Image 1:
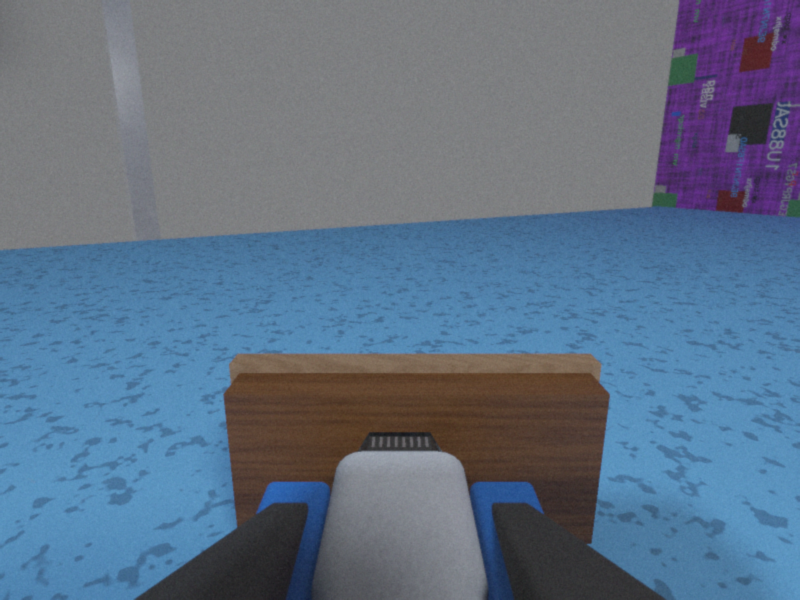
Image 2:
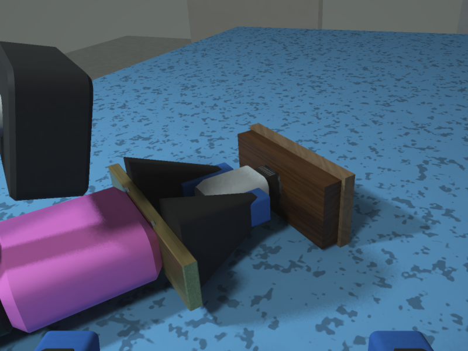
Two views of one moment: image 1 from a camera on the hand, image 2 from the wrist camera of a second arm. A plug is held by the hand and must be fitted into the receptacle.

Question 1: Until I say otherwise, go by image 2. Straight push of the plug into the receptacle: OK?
Yes. It's lined up and straight, so slide it straight in.
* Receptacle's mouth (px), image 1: [399, 457]
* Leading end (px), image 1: [400, 461]
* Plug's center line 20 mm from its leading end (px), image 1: [400, 534]
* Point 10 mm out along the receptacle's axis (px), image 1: [399, 489]
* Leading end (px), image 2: [270, 179]
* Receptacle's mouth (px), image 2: [272, 178]
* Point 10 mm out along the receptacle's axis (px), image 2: [256, 184]
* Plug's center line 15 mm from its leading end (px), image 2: [246, 187]
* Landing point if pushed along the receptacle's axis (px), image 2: [272, 178]
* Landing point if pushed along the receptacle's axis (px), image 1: [400, 457]
